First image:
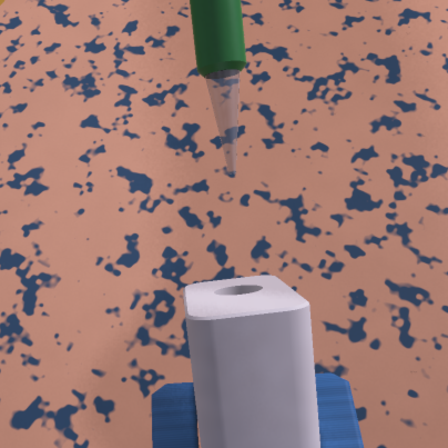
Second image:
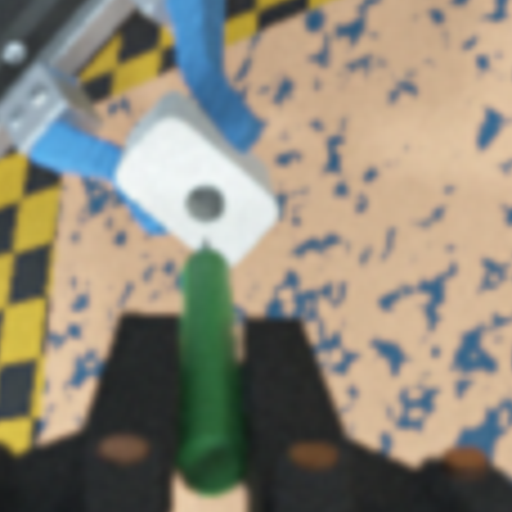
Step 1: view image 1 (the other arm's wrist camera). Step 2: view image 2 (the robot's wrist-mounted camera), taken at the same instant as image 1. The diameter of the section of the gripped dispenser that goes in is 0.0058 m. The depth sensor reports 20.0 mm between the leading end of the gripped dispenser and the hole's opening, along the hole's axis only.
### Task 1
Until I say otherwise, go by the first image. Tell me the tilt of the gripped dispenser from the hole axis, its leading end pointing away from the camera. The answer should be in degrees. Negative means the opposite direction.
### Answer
0
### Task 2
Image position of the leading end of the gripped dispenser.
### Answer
(232, 173)
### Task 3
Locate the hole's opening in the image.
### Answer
(238, 289)
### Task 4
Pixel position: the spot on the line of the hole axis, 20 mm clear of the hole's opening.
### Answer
(226, 174)
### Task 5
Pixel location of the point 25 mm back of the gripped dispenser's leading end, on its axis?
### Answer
(216, 17)
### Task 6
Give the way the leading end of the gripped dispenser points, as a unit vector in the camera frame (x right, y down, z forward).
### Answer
[0.13, 0.98, 0.17]
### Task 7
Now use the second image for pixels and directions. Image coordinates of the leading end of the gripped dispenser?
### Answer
(205, 239)
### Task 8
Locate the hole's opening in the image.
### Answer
(205, 203)
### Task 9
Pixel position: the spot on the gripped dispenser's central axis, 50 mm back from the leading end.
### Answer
(208, 345)
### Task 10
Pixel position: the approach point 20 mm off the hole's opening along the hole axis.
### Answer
(206, 232)
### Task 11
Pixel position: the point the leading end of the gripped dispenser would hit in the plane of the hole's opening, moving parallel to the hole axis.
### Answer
(205, 209)
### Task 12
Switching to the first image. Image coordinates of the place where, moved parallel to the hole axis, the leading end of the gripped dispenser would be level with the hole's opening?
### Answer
(243, 288)
